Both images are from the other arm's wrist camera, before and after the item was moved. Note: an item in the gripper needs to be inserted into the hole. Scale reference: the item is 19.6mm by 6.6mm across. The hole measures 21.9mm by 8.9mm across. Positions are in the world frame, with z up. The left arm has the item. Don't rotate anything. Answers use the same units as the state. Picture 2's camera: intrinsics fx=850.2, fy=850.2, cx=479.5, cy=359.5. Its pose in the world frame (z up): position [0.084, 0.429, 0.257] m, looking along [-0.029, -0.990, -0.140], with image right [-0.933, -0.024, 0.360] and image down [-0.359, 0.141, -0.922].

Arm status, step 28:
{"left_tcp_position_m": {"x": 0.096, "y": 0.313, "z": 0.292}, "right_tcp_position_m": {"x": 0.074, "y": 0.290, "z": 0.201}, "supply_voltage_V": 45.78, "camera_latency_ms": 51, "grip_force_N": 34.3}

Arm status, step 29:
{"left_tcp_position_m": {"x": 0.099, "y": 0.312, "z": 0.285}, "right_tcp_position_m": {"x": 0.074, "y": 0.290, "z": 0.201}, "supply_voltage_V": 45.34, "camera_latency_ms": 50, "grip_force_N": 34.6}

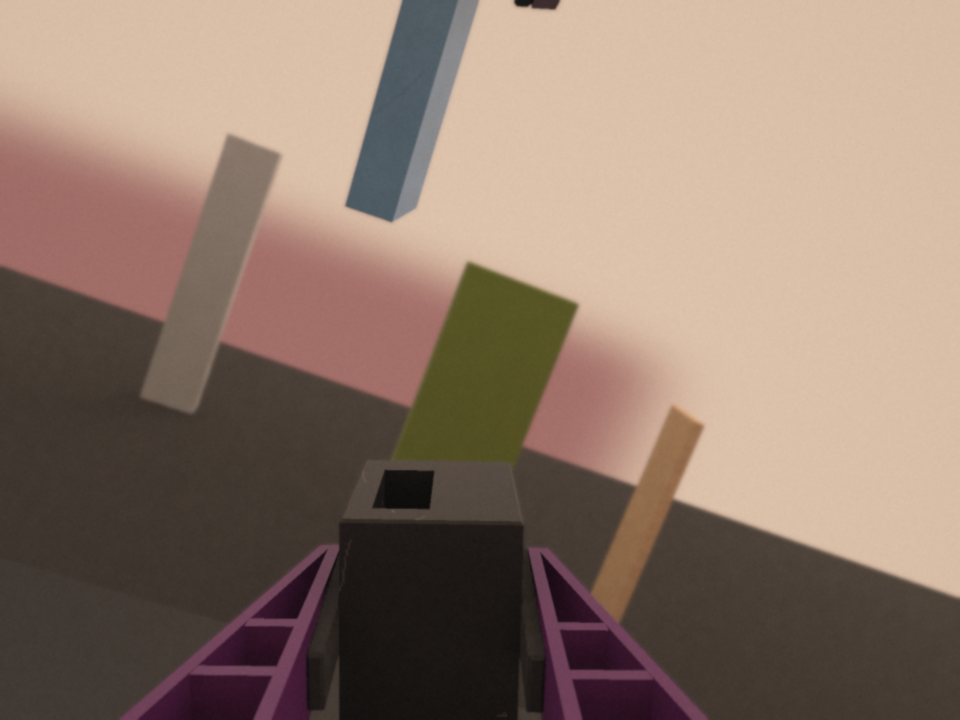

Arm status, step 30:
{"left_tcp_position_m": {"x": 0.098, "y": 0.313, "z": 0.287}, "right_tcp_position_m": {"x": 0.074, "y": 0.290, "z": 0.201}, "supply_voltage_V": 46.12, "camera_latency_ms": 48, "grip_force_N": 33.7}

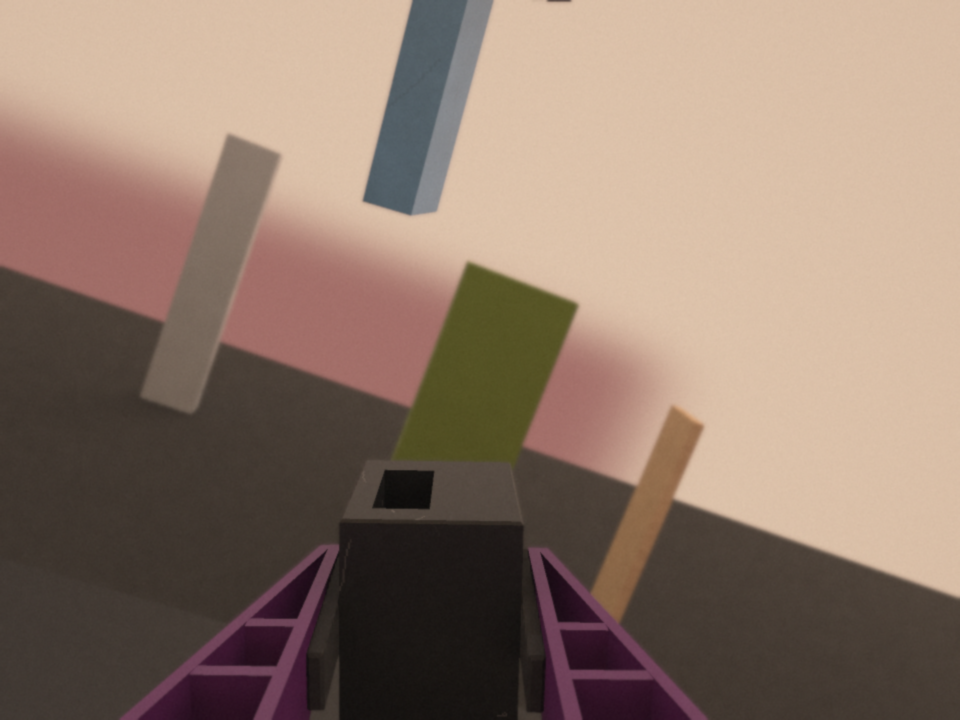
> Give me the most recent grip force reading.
33.7 N
